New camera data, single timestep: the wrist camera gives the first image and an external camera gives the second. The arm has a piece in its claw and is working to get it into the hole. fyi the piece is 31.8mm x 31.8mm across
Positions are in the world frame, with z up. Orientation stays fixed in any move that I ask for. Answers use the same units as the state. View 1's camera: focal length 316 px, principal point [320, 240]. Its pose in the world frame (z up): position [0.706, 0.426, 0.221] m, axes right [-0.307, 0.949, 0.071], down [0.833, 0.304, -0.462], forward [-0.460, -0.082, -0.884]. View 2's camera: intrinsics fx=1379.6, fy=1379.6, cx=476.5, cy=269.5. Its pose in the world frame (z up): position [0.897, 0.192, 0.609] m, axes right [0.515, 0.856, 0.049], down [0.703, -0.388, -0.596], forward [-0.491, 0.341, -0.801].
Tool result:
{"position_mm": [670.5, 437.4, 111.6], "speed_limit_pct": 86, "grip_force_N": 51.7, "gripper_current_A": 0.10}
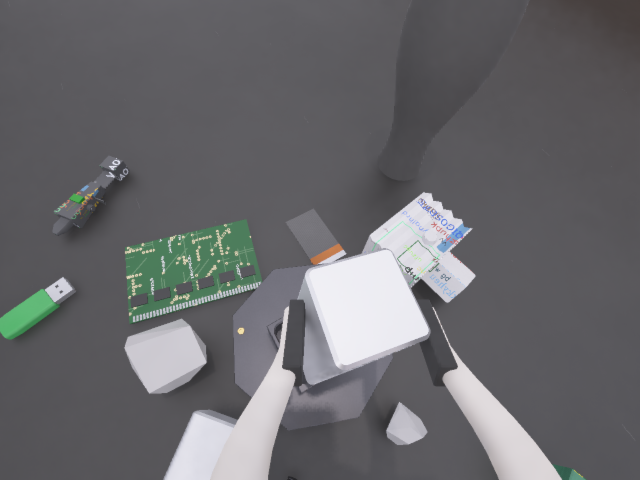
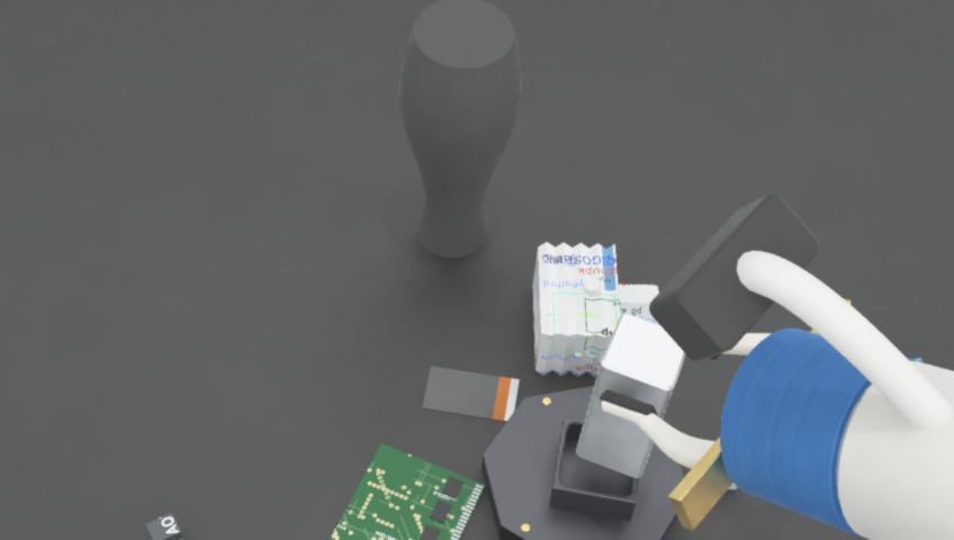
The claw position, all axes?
[670.5, 437.4, 111.6]
